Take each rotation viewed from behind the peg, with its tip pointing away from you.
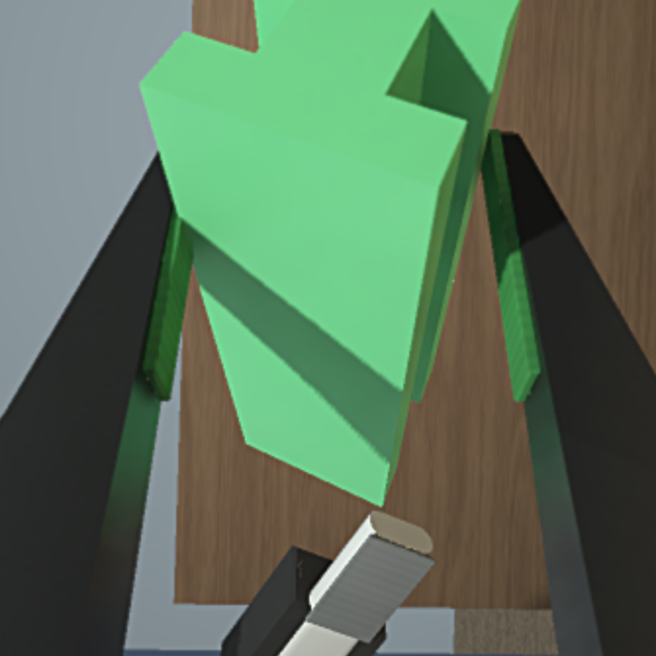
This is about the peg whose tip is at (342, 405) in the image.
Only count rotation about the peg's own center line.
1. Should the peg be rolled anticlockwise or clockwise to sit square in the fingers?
Anticlockwise
